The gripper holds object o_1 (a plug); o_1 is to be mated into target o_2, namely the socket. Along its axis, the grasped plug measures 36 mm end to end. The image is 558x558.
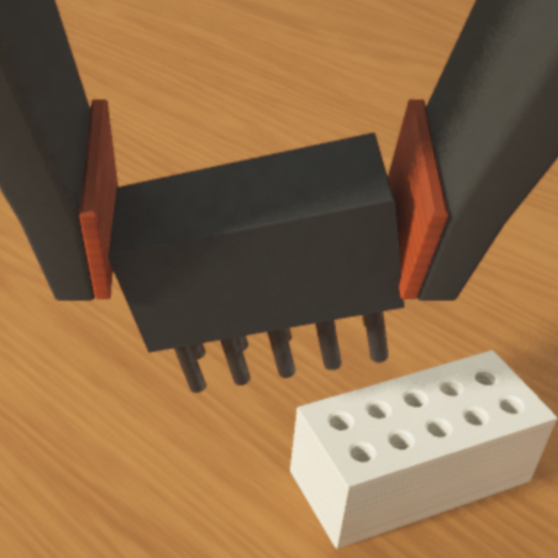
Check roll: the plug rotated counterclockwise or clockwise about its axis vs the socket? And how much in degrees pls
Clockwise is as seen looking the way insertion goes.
Clockwise, 21°
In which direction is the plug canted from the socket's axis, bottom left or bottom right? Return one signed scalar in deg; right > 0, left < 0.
12
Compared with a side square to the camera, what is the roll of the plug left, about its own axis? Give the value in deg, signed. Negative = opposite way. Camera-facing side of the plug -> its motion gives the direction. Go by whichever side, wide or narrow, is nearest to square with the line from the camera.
6
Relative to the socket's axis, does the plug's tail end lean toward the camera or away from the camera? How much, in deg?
Toward, 7°
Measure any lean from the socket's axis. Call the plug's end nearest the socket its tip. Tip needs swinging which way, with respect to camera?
Toward the camera.
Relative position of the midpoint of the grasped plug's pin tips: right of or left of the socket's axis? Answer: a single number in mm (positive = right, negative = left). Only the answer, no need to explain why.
-26.8
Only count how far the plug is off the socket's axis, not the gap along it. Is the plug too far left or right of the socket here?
left
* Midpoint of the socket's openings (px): (426,412)
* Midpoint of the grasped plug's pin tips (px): (285,354)
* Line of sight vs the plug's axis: 43°
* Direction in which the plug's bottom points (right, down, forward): [0.24, 0.67, 0.70]
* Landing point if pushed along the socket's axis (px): (280,405)
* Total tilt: 14°
